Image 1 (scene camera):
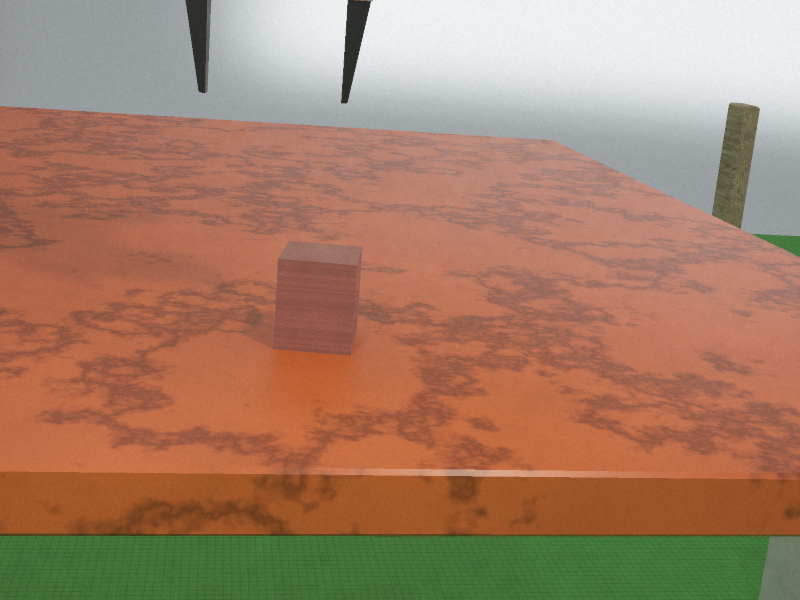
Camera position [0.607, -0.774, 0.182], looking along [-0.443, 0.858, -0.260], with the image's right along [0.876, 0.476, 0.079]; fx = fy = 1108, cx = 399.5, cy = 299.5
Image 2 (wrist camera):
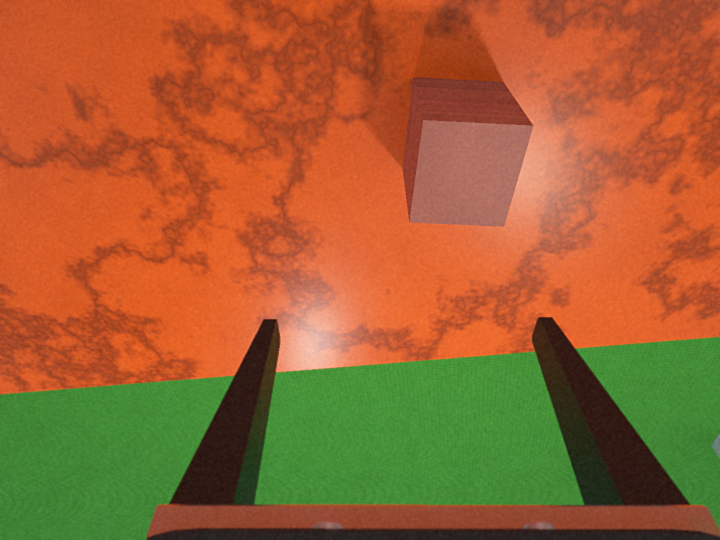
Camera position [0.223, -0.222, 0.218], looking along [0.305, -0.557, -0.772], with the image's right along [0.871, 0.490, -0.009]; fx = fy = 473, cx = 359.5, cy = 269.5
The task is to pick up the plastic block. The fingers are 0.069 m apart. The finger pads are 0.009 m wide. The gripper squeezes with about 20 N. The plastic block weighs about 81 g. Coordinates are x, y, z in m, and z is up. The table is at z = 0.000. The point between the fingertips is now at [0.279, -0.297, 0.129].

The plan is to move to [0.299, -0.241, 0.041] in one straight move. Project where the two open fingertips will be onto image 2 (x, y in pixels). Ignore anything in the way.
[427, 76] and [619, 73]

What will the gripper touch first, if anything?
Nothing

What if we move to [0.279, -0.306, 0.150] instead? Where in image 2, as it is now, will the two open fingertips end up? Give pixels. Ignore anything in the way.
[253, 412] and [535, 411]

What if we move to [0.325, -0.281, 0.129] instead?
[454, 351] and [701, 350]

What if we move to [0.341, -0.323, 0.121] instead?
[416, 416] and [612, 416]

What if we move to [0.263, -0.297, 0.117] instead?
[235, 280] and [482, 278]
